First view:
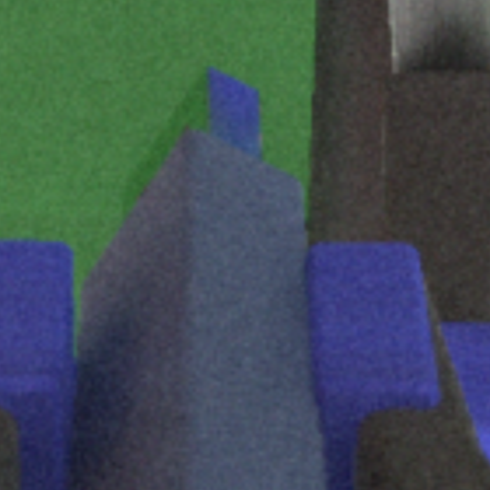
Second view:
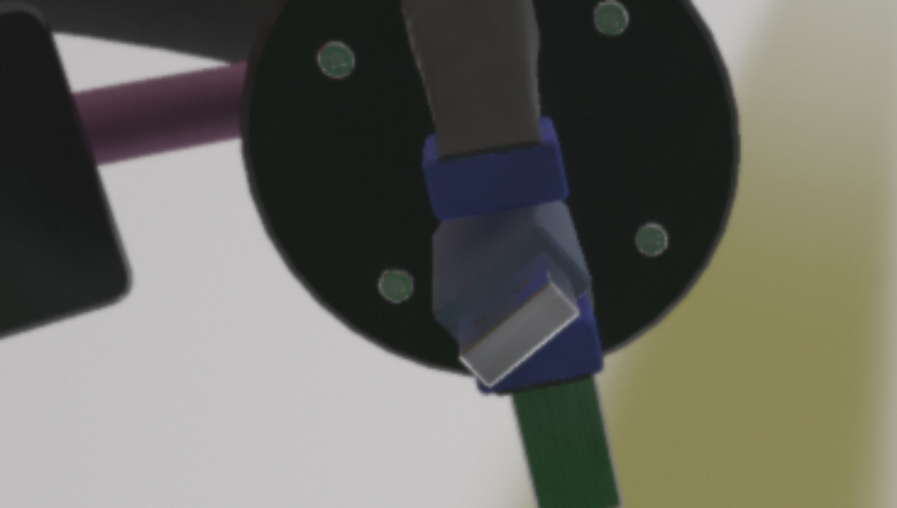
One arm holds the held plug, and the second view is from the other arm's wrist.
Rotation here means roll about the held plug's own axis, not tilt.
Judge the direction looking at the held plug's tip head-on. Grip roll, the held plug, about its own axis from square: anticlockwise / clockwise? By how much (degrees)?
30 degrees anticlockwise
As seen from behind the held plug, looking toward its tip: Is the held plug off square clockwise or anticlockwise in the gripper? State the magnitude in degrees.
30 degrees clockwise
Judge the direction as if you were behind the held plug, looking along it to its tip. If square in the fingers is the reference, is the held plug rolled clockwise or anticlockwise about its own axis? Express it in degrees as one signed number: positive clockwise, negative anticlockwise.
30
